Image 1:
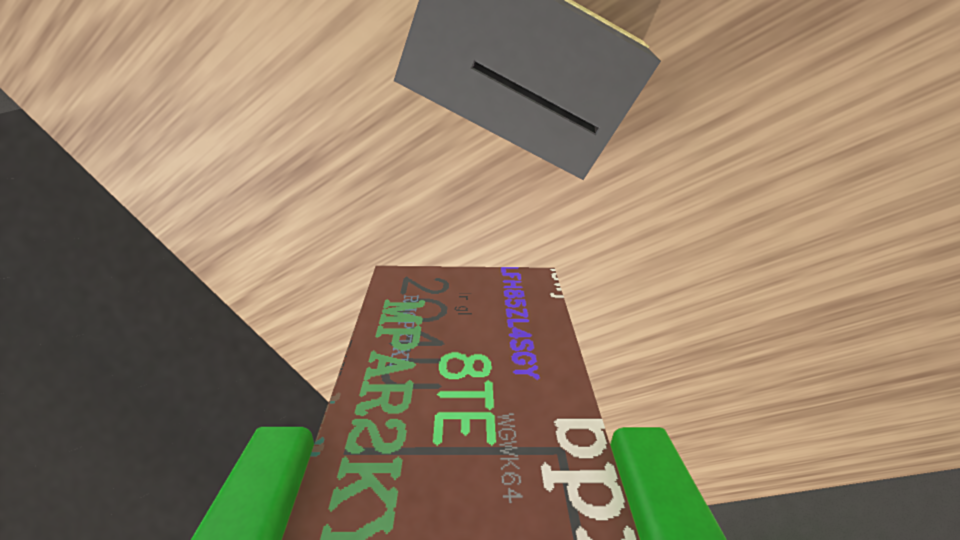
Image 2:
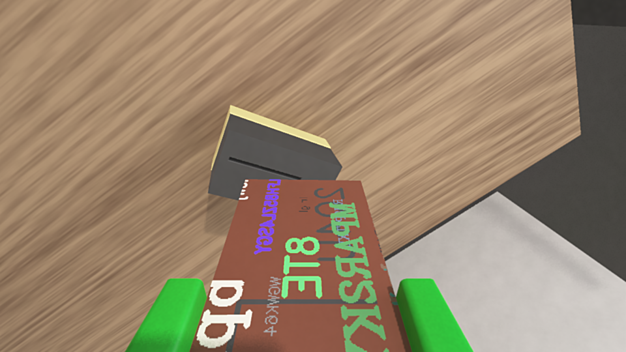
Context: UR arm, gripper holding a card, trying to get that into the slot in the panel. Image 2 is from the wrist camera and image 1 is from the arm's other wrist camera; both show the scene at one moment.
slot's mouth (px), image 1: (536, 98)
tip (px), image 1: (465, 267)
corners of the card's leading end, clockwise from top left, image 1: (380, 265), (549, 267), (549, 269), (380, 267)
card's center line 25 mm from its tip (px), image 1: (465, 318)
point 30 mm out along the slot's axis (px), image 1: (530, 118)
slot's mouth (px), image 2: (266, 169)
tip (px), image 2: (303, 180)
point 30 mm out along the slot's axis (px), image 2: (270, 190)
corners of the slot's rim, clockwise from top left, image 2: (229, 157), (301, 178), (300, 180), (228, 160)
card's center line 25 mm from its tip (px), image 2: (303, 214)
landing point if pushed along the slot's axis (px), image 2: (282, 125)
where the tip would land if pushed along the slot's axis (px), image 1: (499, 174)
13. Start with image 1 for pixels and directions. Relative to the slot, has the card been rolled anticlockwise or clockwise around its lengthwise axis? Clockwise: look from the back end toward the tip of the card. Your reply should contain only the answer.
anticlockwise
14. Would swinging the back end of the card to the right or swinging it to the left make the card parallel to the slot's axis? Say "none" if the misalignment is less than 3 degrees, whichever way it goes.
left
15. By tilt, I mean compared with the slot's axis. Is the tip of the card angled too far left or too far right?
Too far left
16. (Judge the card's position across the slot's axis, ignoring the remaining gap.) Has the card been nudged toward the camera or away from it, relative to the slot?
Away from it
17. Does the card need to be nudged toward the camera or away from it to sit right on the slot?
Toward it
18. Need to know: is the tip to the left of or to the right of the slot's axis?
left
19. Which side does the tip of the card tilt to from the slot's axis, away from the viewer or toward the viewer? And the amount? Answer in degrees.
5.0 degrees away
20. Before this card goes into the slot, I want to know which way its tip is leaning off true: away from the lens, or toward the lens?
Away from the lens
